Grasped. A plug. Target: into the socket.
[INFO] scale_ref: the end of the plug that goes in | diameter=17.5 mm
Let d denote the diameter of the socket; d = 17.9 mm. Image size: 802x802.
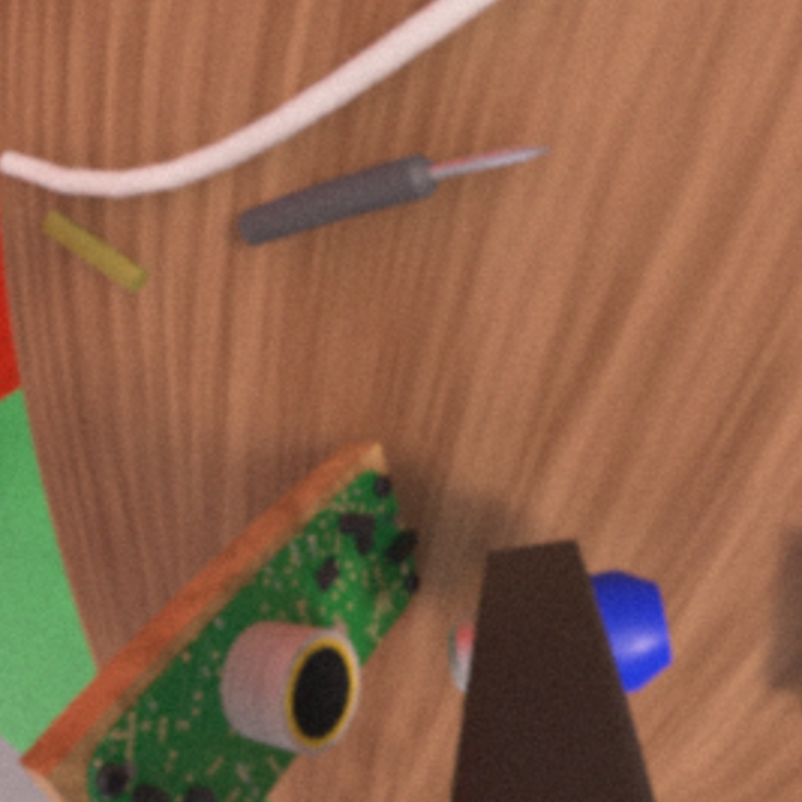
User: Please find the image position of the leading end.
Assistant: [458, 659]
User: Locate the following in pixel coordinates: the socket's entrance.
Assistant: [322, 693]
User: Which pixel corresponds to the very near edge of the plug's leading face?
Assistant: [448, 655]
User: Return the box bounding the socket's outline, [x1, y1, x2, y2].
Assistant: [290, 645, 350, 740]
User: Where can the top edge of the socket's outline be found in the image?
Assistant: [331, 646]
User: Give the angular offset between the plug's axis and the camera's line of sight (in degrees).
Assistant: 74.0
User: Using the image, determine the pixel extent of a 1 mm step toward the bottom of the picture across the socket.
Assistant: 5.4
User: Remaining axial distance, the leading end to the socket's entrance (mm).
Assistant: 18 mm
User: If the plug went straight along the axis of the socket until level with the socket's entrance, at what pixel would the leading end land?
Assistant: [379, 647]
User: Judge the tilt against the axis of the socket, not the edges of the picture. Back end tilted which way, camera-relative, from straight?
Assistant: Away from the camera.
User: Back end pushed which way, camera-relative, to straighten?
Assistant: Toward the camera.
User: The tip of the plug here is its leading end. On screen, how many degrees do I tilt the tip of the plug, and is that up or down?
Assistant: 18.6°, up
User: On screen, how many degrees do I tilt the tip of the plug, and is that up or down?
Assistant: 18.6°, up
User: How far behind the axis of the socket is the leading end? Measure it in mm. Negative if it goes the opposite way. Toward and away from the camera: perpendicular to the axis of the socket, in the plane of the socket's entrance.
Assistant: 16
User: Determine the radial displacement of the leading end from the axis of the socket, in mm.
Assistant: 19
